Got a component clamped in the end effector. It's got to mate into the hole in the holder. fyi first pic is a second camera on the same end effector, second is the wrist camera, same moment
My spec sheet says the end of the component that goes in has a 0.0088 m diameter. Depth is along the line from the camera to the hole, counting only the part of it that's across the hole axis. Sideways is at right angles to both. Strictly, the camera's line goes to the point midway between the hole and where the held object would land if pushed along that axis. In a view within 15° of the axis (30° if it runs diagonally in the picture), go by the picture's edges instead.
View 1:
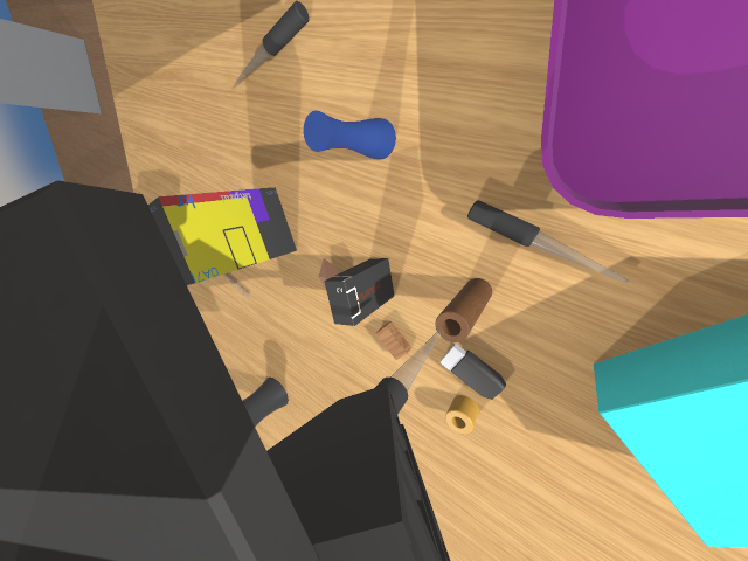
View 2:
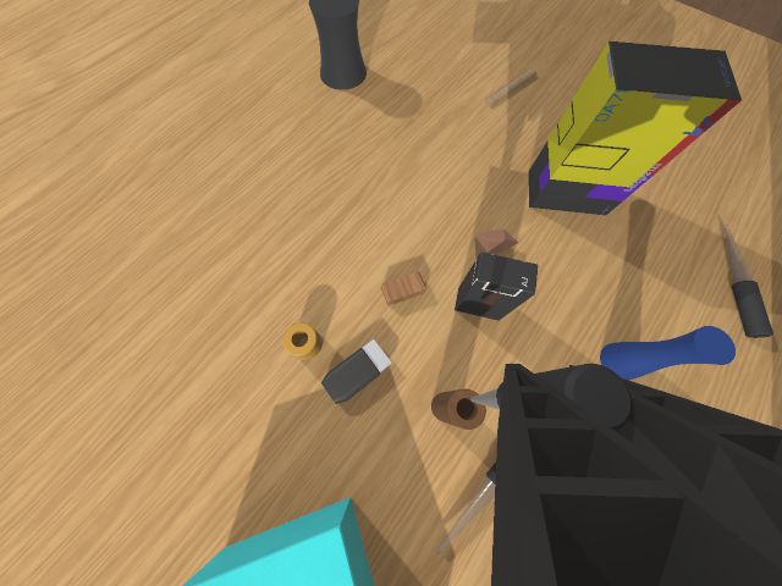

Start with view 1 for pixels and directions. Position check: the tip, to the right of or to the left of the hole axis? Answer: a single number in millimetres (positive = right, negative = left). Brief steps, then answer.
Tip at [439, 332], hole at [451, 327]
Gap along the axis ≈ 6.7 mm
Pushed straight in, it lands at [443, 326]
Its miss has a component of 6.8 px left
Scale that way ≈ 2.01 px/mm
Offset = 6.8 / 2.01 = 3.4 mm
=> -3.4
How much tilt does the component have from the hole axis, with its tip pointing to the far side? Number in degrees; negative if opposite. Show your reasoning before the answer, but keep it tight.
If it were straight, the component would be seen about 35° from end-on
It's seen about 35° from end-on
Its tail end leans 35 - 35 = 0°
=> 0
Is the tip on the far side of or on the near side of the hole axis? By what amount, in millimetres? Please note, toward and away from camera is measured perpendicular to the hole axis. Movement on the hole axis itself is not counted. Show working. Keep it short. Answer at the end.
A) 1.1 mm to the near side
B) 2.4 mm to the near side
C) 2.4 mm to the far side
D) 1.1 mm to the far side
View 1: tip at [439, 332], hole at [451, 327]
View 2: tip at [472, 399], hole at [466, 408]
Let g be the gap along the axis, d the offset away from view 1's camera, and s the offset to the right in view 1
s ≈ -3.4 mm
In view 1 it looks 5.6 mm out along the axis: 0.54 g + 0.84 d + 0.02 s = 5.6
In view 2 it looks 2.4 mm out along the axis: 0.24 g - 0.67 d - 0.7 s = 2.4
Solving: g = 6.8 mm, d = 2.4 mm
=> C
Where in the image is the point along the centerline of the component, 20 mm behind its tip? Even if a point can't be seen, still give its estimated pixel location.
[423, 352]
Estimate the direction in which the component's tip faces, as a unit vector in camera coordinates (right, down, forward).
[0.54, -0.33, 0.78]
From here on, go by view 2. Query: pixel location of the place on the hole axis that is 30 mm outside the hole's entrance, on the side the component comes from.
[487, 410]
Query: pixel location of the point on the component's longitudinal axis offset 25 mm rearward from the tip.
[490, 399]
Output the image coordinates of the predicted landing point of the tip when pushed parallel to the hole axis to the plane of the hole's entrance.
[468, 399]
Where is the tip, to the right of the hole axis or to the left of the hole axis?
right
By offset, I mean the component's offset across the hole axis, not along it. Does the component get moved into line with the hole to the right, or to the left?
left
